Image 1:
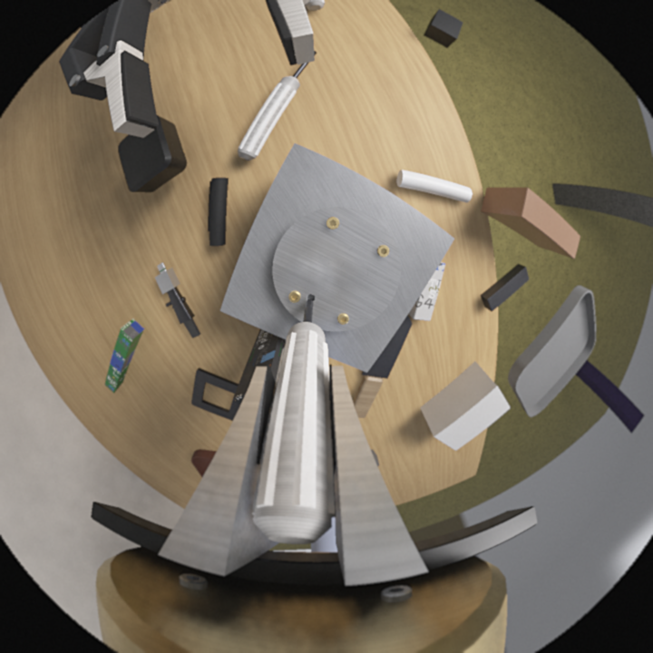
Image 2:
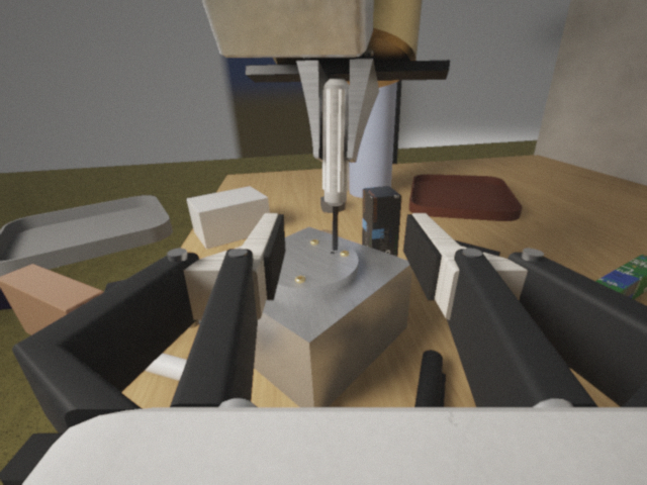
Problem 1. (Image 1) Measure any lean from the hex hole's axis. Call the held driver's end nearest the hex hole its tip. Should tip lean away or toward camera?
away
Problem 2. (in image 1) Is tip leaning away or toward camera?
toward
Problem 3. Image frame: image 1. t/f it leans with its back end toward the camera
false
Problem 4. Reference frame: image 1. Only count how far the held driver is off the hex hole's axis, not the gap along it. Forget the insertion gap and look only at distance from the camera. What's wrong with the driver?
Too far from the camera.
